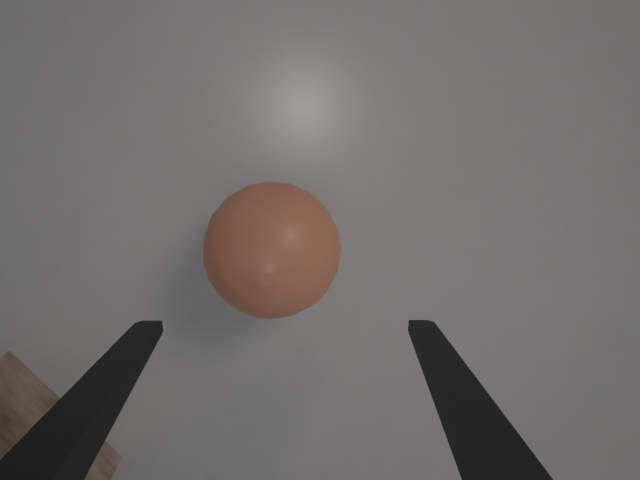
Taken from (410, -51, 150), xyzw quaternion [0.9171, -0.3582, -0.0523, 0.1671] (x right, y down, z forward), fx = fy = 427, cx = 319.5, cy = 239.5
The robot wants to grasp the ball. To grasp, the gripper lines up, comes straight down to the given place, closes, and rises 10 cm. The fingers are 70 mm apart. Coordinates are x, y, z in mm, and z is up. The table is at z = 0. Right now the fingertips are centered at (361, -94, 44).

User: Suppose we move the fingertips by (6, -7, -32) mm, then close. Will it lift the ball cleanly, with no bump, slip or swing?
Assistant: No
